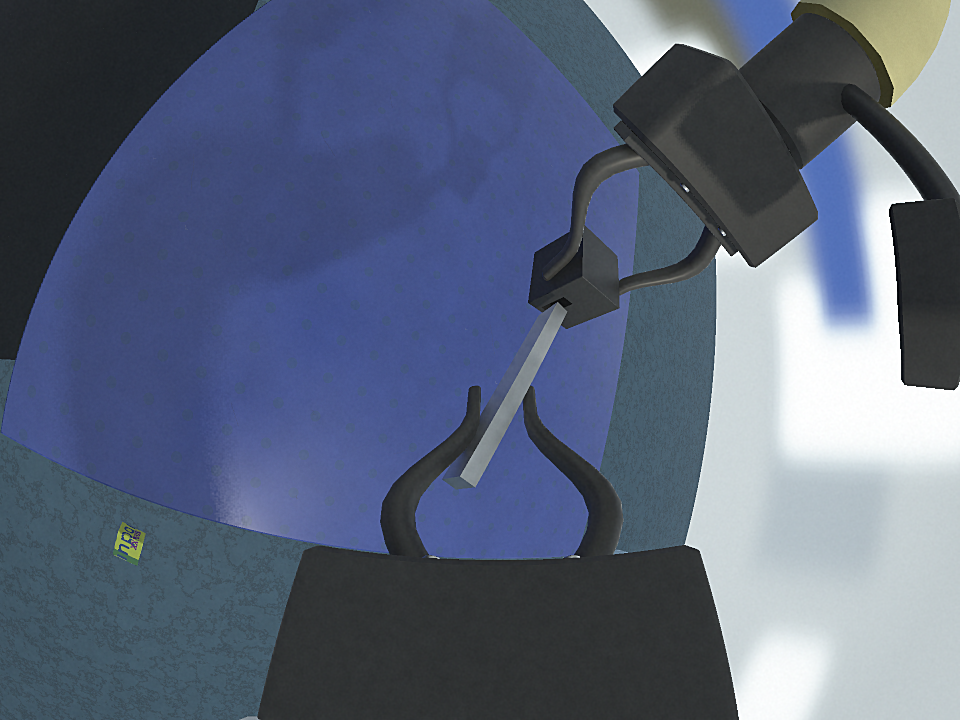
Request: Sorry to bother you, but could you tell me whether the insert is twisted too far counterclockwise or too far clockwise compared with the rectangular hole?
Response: Counterclockwise

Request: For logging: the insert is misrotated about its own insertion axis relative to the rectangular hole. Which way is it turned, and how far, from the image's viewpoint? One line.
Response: counterclockwise 9.6 degrees

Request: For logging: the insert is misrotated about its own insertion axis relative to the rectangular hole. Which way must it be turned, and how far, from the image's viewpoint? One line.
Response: clockwise 9.6 degrees

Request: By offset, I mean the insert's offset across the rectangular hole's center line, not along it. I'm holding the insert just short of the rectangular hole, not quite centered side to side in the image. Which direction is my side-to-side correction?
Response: Rightward.

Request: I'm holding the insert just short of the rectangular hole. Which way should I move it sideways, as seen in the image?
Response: Right.

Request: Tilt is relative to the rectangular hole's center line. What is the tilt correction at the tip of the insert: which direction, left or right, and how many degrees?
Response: Left, 15.4°

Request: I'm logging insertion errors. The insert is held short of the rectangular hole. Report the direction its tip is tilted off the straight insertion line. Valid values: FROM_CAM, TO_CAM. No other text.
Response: FROM_CAM

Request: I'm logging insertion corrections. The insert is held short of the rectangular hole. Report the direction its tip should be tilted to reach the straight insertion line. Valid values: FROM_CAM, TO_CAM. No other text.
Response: TO_CAM

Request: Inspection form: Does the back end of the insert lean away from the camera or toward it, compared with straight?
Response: The back end leans 14.4° toward the camera.

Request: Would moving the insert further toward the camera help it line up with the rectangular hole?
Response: No

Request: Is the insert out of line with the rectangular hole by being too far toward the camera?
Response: Yes
